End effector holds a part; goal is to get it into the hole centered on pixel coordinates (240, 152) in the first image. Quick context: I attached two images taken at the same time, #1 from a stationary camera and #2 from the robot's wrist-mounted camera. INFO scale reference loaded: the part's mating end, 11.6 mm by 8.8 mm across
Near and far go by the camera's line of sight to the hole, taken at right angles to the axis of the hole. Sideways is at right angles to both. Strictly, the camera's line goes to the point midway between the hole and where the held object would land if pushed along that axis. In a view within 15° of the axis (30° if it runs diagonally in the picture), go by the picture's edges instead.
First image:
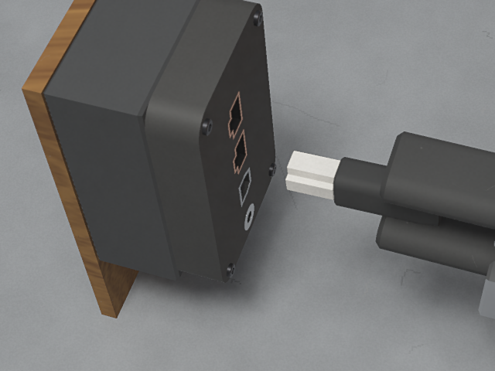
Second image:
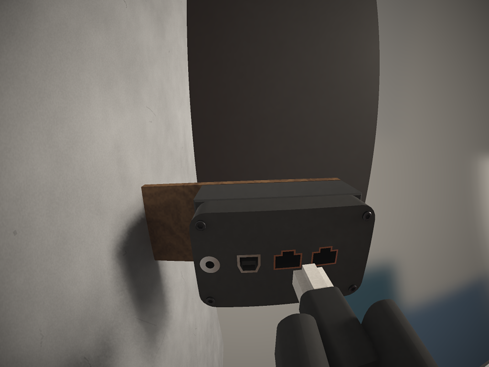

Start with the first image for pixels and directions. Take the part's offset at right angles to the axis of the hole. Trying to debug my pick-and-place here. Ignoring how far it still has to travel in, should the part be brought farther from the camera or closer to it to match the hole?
Farther
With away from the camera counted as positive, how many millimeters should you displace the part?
6.2 mm
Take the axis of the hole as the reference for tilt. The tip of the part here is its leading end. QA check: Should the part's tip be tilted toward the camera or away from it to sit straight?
The tip should be tilted 2° toward the camera.
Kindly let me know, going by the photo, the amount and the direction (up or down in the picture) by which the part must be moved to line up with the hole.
Up, 1.9 mm
